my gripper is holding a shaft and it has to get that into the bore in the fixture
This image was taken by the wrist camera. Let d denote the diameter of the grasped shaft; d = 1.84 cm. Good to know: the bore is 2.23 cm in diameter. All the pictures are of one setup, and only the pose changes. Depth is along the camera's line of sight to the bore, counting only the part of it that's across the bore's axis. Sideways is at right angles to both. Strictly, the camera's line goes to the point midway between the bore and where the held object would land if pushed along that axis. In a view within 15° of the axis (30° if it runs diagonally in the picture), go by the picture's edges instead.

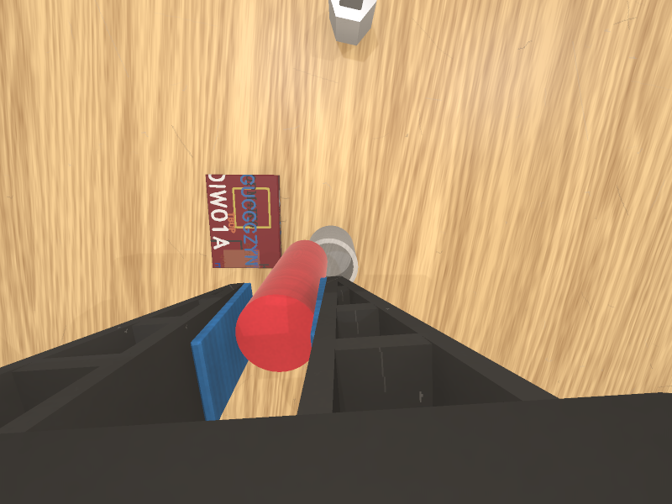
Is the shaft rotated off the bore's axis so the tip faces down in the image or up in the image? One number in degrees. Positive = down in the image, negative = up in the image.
0.0
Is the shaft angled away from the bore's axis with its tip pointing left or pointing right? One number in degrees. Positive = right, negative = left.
-0.3
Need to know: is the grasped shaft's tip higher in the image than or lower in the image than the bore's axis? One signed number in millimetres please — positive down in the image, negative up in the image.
-5.5
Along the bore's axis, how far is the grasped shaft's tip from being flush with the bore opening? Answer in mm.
12.0 mm

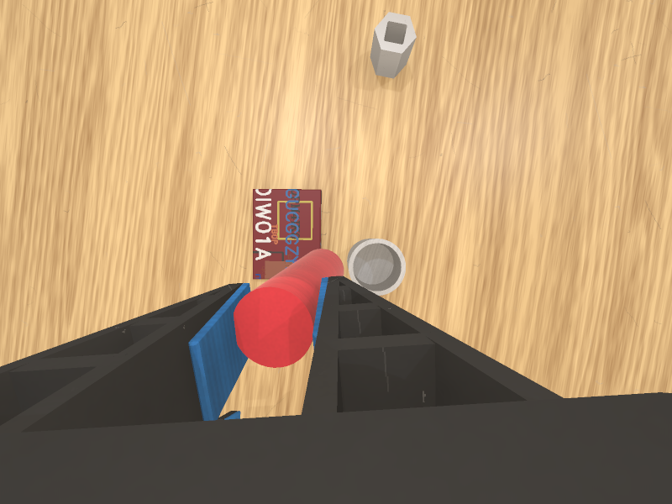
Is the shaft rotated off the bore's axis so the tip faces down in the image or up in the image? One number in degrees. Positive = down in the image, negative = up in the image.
-5.6
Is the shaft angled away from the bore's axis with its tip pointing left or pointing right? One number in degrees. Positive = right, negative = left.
6.2
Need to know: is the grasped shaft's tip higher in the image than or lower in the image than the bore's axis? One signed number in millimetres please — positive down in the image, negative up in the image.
0.1
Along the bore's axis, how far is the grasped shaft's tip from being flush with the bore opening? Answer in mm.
Can't tell exactly from nearly end-on: roughly 5 to 21 mm. A side view would settle it.

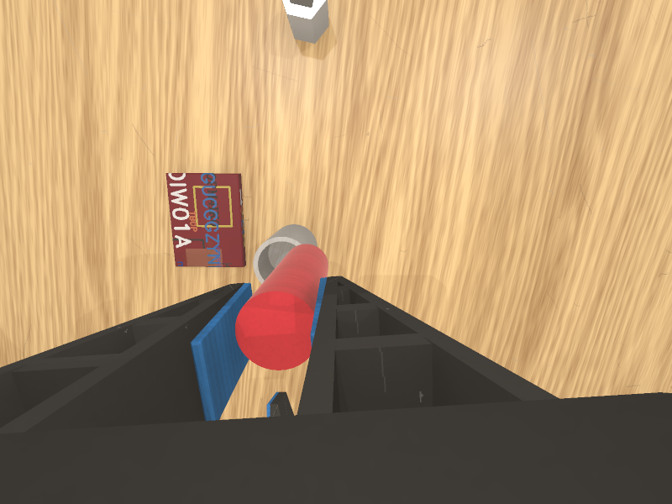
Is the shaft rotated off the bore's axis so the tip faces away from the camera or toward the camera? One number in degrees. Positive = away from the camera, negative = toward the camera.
1.7
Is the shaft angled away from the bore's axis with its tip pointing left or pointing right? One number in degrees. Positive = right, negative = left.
1.1
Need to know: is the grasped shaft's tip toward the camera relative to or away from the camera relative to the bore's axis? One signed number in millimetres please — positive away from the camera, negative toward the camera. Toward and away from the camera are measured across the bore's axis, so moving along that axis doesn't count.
-8.2
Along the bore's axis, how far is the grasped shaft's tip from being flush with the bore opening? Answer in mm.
11.5 mm
